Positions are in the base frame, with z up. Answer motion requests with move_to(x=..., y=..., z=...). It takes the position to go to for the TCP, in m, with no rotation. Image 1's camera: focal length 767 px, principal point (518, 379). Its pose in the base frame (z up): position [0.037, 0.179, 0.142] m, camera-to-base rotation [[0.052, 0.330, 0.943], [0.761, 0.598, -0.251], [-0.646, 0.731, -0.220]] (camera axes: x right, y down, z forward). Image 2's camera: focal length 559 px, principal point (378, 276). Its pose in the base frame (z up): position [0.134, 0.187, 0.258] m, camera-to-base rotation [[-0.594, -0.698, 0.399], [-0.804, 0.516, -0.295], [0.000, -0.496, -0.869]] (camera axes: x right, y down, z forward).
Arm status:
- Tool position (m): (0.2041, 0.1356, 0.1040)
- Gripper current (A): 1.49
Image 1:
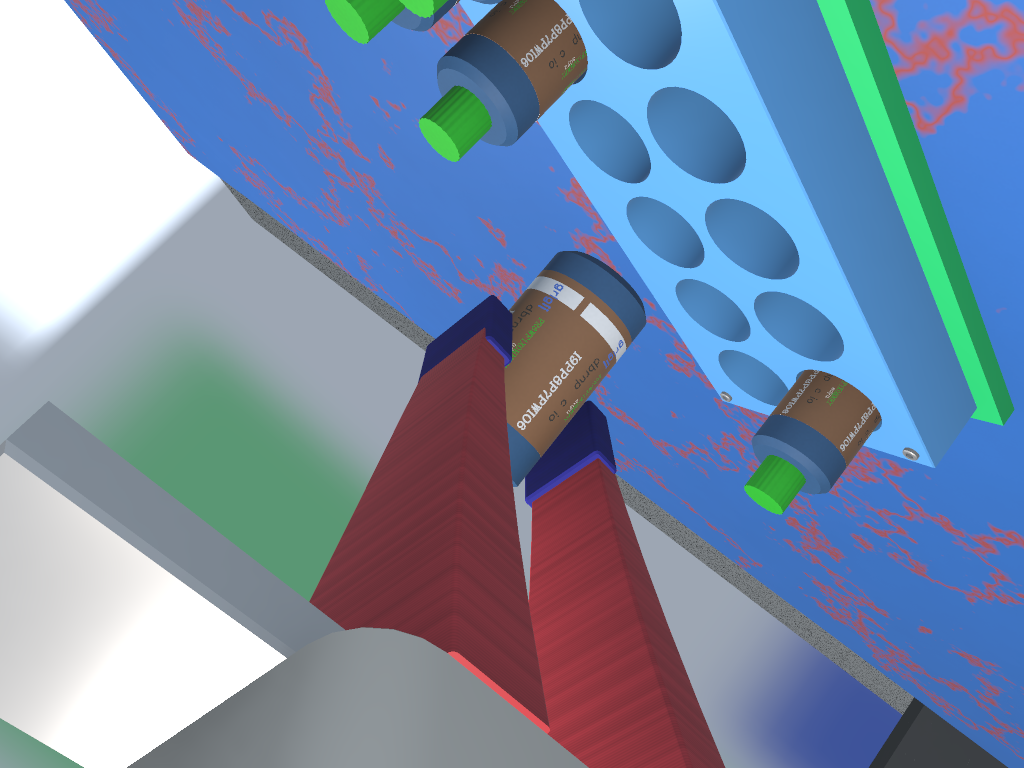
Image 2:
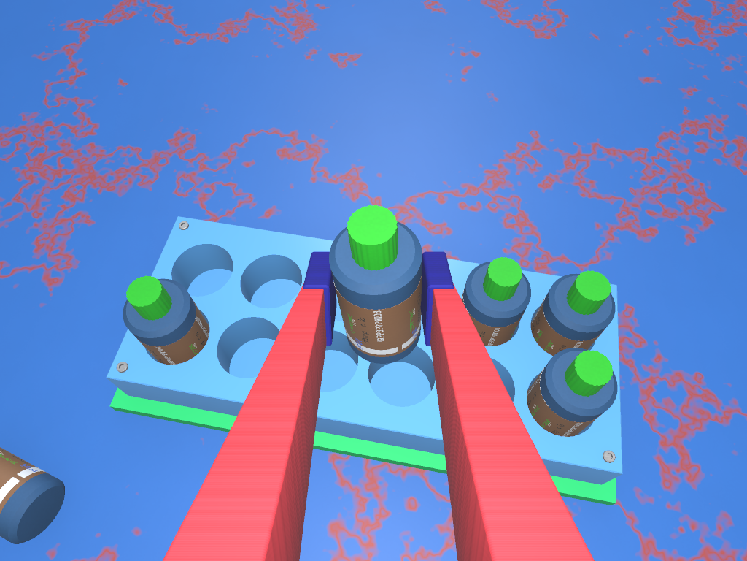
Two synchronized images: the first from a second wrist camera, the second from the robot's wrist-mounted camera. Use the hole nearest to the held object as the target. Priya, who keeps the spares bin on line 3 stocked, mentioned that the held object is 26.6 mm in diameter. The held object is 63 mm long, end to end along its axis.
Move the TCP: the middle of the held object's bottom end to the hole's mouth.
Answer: move_to(x=0.1989, y=0.1294, z=0.0617)
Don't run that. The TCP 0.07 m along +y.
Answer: move_to(x=0.2041, y=0.2056, z=0.1040)
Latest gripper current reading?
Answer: 1.49 A
